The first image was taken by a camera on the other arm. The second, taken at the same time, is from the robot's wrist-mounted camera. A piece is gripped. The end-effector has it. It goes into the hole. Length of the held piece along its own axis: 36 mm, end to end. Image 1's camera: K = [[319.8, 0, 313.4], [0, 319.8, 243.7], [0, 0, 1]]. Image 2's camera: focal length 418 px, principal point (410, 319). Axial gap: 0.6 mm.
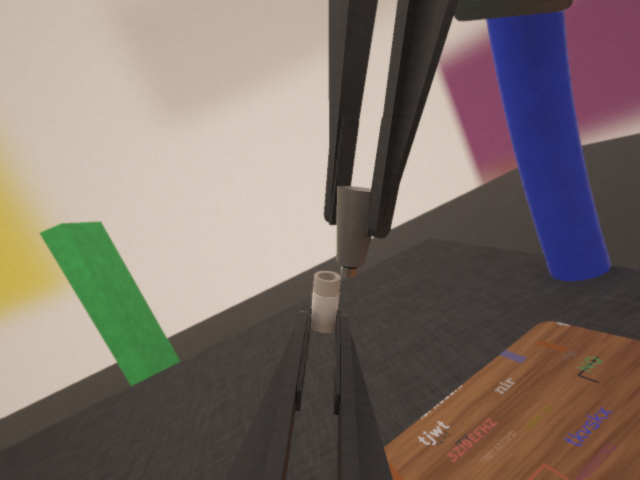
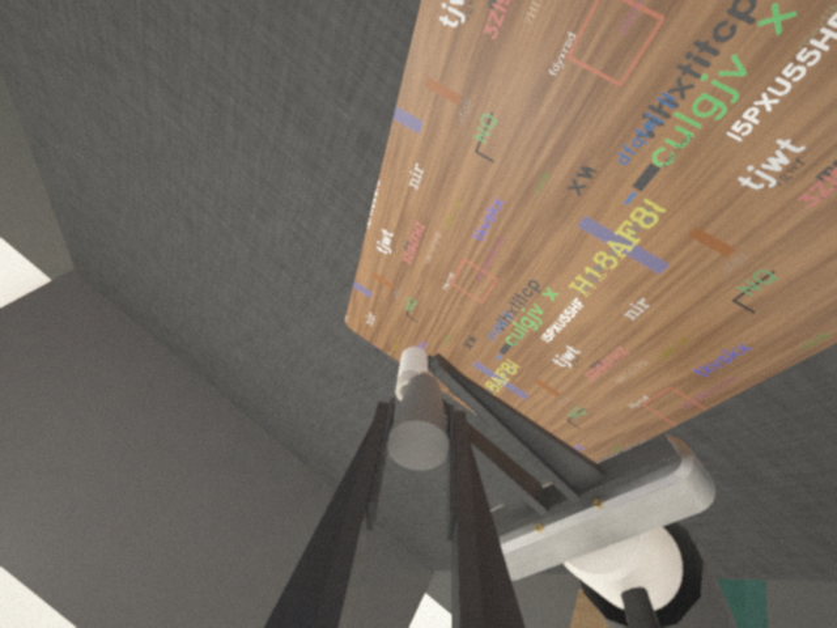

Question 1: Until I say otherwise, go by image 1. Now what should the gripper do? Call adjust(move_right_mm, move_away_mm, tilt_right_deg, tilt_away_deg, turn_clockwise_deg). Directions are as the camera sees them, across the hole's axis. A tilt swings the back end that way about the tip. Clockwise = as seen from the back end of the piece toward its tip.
adjust(-8.6, -2.3, -2, -3, 0)
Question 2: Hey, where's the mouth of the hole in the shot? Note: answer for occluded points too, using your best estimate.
(327, 276)
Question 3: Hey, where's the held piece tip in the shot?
(348, 274)
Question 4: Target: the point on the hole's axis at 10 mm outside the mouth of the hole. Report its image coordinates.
(329, 253)
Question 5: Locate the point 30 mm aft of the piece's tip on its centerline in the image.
(358, 203)
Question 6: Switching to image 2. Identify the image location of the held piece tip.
(424, 378)
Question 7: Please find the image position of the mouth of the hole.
(410, 392)
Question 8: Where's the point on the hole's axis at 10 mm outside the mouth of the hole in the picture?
(408, 410)
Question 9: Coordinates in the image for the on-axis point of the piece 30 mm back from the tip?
(419, 432)
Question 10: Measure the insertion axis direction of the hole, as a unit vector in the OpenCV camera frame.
[0.07, -0.47, 0.88]
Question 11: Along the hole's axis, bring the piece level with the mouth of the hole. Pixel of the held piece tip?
(424, 377)
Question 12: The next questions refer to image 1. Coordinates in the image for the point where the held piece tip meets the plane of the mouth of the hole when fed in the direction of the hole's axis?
(348, 276)
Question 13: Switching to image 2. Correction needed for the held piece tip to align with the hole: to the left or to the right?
Left
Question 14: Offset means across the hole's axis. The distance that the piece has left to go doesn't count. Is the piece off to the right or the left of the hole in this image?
The right
